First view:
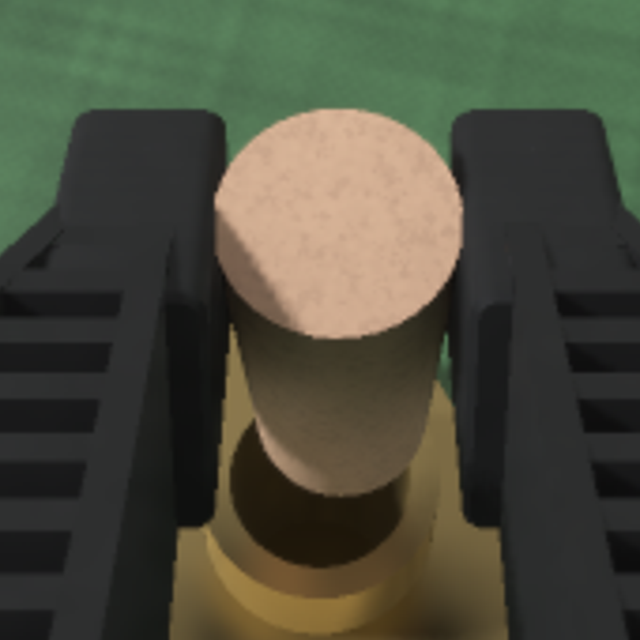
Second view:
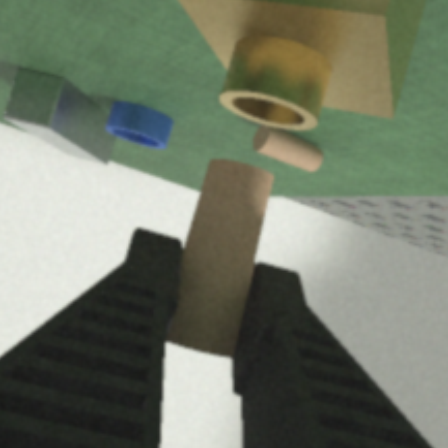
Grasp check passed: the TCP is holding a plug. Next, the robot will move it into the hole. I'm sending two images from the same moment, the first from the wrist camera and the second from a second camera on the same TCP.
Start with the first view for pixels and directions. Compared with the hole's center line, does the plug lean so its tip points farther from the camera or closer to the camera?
farther

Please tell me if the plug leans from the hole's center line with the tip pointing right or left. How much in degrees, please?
1° right

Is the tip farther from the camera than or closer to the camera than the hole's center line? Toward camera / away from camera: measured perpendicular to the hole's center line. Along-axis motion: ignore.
farther
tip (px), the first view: [342, 412]
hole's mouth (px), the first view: [319, 477]
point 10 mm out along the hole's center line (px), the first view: [320, 437]
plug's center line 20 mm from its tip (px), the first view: [340, 319]
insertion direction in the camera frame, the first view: [-0.01, 0.50, 0.86]
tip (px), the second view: [241, 169]
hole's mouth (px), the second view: [267, 111]
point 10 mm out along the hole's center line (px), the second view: [254, 158]
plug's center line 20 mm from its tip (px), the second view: [216, 265]
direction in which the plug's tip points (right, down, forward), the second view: [0.25, -0.96, 0.08]
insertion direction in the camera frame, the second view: [0.28, -0.96, 0.06]
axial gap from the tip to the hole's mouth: 12.7 mm
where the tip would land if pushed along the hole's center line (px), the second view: [258, 110]
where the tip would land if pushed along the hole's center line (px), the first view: [339, 465]
